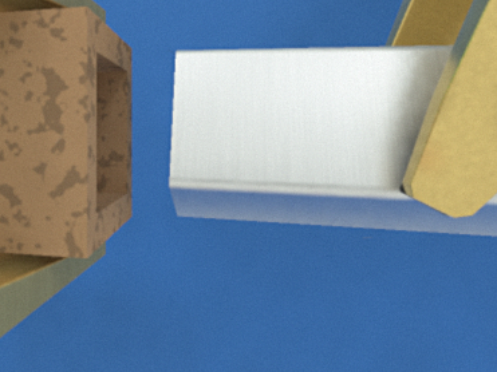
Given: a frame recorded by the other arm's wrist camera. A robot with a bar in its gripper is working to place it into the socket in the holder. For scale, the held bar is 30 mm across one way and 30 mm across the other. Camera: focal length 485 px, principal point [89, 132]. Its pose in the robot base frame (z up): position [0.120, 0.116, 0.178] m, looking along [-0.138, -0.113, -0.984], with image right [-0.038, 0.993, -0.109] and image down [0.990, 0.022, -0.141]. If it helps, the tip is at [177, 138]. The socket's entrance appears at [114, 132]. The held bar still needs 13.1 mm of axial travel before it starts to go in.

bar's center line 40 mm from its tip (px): [375, 143]
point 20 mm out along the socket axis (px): [207, 132]
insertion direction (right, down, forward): [-0.96, 0.00, 0.26]
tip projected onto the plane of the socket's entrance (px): [120, 138]
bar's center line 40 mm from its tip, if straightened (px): [376, 139]

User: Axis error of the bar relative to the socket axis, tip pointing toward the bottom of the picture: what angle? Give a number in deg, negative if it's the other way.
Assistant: -1

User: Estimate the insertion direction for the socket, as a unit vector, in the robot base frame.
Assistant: [0.00, -0.99, -0.16]

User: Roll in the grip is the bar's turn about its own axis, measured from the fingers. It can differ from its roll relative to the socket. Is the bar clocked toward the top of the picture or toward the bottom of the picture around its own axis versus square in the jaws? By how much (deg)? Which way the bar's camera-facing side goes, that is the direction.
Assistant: up, 21°

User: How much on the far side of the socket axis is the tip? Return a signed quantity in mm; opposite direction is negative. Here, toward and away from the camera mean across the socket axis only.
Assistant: 6

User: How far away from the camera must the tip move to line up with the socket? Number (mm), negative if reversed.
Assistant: -6

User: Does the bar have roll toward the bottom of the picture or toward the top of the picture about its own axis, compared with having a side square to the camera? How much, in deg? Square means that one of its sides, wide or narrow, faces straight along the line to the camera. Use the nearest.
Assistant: up, 20°

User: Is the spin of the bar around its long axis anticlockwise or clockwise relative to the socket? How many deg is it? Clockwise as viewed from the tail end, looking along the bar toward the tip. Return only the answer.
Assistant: clockwise, 21°

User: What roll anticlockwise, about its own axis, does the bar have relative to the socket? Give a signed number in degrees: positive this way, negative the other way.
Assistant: -21

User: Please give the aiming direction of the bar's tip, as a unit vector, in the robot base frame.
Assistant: [-0.02, -0.99, -0.13]

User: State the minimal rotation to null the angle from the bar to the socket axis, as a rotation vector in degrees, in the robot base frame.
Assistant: [1, 0, 1]

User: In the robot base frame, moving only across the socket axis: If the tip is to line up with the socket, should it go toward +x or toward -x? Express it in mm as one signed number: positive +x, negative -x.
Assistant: -1

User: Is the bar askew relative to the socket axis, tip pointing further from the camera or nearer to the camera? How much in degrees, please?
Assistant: nearer, 1°

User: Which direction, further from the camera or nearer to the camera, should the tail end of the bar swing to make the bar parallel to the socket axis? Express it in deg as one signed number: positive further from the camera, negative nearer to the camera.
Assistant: -1
